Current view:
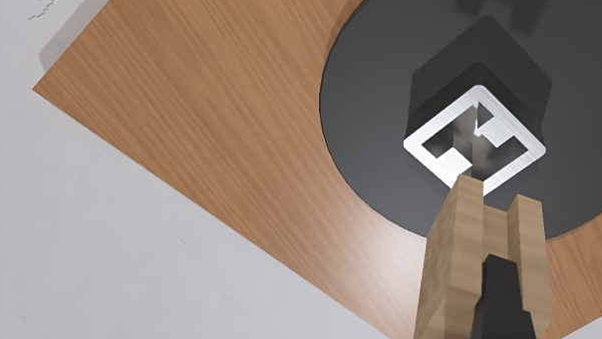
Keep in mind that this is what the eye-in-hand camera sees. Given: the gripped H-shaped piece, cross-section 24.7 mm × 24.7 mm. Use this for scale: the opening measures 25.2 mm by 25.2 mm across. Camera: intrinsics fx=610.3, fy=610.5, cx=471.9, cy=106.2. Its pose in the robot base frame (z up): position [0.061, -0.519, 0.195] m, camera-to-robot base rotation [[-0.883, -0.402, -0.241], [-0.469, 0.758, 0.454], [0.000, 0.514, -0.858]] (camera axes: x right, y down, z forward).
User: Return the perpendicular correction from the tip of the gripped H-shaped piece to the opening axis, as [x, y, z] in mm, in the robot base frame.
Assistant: [3.1, -1.2, 0.0]
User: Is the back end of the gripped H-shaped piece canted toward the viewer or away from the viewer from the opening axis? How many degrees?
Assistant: 0°
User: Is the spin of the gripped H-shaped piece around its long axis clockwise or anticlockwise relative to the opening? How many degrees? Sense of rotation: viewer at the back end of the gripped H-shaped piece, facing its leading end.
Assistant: 26° anticlockwise
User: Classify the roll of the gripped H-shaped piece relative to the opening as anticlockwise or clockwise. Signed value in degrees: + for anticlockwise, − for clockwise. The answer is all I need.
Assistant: 26
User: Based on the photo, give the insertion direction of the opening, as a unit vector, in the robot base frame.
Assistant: [0.00, 0.00, -1.00]
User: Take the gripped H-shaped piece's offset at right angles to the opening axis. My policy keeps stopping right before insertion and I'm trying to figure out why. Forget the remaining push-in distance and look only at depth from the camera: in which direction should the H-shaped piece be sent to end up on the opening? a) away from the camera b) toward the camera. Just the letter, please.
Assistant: b
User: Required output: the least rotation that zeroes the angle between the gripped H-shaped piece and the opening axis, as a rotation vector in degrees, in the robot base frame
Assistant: [1, -2, 0]
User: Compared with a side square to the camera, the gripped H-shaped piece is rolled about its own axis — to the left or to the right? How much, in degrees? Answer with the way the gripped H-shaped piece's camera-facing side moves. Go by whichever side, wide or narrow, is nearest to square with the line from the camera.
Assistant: 22° right
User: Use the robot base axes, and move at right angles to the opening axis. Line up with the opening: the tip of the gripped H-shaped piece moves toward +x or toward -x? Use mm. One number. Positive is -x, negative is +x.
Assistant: -3.1
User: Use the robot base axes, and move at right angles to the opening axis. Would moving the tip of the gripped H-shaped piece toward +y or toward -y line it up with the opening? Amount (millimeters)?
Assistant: 1.2 mm -y
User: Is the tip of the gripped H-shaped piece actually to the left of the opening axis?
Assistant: No
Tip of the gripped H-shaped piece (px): (483,219)
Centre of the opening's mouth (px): (474,147)
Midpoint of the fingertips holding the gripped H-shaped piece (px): (486,281)
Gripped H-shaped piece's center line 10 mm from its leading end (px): (482,244)
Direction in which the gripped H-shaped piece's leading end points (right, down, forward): [0.03, -0.51, 0.86]
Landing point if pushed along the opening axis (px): (481,153)
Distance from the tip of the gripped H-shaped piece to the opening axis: 3.4 mm
